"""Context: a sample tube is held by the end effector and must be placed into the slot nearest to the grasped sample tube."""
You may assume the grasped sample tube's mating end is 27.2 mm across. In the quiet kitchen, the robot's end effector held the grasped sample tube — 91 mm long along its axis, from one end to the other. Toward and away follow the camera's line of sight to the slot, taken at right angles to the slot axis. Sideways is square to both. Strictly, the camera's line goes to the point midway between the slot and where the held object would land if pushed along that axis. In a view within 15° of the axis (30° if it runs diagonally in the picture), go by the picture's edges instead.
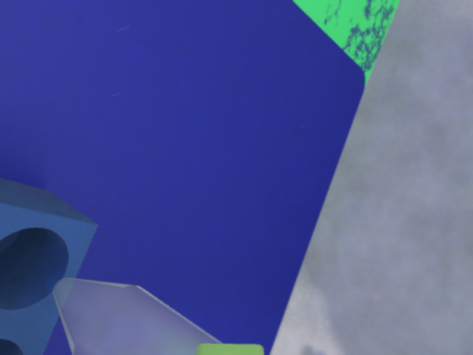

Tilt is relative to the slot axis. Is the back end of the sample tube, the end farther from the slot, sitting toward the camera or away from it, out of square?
Away from it
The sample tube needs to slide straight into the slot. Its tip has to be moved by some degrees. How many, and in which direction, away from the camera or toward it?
11 degrees, away from the camera.
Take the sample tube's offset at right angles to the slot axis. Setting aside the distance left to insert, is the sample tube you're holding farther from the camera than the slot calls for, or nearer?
Farther
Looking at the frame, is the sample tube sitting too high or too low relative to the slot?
Too high
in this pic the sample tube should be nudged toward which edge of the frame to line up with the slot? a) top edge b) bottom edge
b
